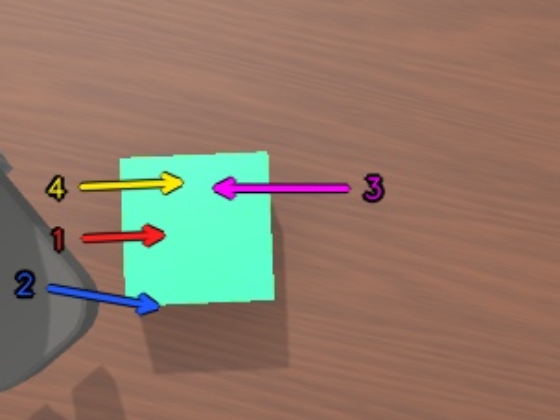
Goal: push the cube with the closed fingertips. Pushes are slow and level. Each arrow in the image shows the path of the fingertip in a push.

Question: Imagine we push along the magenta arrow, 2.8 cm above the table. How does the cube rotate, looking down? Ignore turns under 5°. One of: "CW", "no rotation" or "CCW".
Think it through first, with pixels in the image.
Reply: The push goes from (346, 188) to (217, 188).
In the image, it goes mostly left.
The center of mass is at (197, 232).
The push's line passes above the center of mass.
Pushing left, above the center of mass, turns it counterclockwise.
Answer: CCW
